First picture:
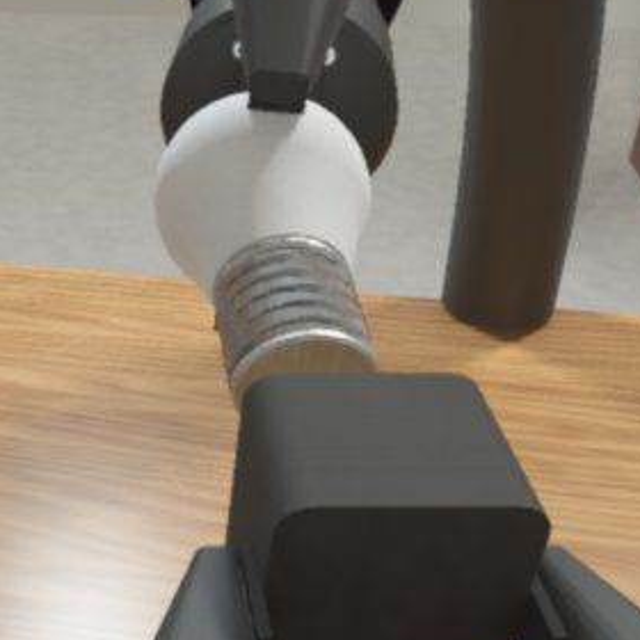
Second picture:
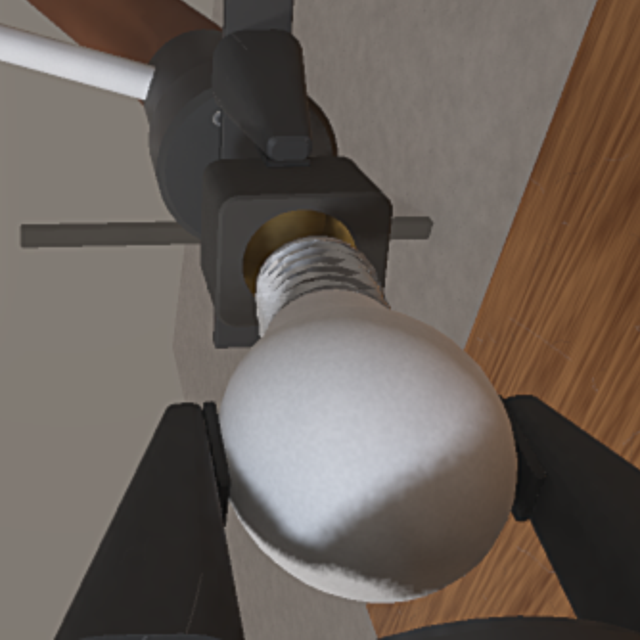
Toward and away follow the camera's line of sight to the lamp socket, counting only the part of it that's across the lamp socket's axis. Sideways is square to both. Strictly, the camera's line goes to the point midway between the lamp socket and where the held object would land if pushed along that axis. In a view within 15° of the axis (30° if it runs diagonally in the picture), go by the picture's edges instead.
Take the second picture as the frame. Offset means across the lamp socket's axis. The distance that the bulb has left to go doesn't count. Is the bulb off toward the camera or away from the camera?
toward the camera

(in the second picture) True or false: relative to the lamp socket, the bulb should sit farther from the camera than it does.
True

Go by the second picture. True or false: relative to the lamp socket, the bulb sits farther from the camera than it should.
False

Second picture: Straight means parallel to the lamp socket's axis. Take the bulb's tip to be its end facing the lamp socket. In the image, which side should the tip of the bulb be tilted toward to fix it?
Left
